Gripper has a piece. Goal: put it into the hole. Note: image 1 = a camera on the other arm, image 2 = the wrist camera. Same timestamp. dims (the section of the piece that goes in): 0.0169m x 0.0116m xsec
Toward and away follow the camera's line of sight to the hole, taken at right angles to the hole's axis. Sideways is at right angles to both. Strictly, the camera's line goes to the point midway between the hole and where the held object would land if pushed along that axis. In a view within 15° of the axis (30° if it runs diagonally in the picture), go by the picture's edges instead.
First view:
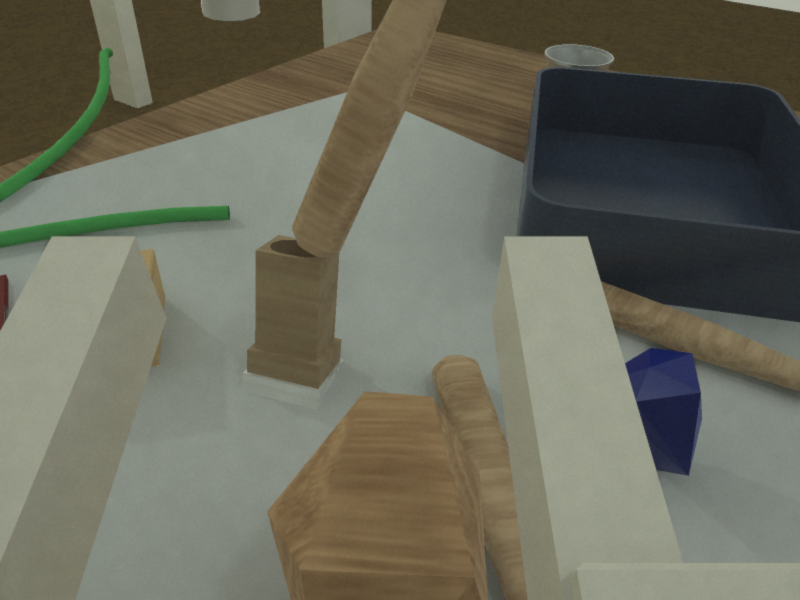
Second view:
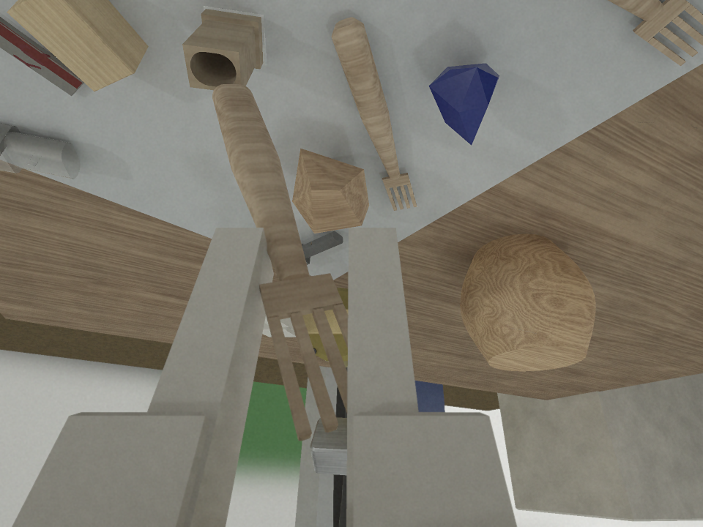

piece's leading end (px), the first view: (312, 248)
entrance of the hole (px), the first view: (298, 248)
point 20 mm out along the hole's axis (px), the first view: (300, 189)
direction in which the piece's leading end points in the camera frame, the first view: [-0.42, 0.78, 0.46]
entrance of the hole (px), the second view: (213, 70)
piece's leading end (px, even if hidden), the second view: (231, 93)
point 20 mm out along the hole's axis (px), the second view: (200, 89)
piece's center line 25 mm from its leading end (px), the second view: (241, 121)
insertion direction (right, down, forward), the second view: [0.00, -0.73, 0.69]
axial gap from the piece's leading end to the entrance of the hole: 3.9 mm
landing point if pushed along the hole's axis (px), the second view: (233, 90)
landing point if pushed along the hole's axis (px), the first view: (311, 259)

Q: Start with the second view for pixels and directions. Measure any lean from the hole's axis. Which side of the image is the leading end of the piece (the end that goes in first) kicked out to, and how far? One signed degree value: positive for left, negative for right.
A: 17°

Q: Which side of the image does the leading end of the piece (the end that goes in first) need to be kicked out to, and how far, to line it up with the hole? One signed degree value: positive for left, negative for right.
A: -17°

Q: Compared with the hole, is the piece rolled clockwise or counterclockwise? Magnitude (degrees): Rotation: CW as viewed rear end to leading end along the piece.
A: 2° clockwise

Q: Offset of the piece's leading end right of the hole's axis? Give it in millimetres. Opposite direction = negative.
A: 10.5

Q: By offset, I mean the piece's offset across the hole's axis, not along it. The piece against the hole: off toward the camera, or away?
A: away

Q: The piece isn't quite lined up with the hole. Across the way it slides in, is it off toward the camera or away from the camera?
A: away

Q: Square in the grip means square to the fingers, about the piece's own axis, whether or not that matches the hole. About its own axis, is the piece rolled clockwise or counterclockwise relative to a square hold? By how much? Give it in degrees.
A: 10° clockwise

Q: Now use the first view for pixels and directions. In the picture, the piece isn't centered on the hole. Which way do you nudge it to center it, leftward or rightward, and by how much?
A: Leftward, 4.3 mm
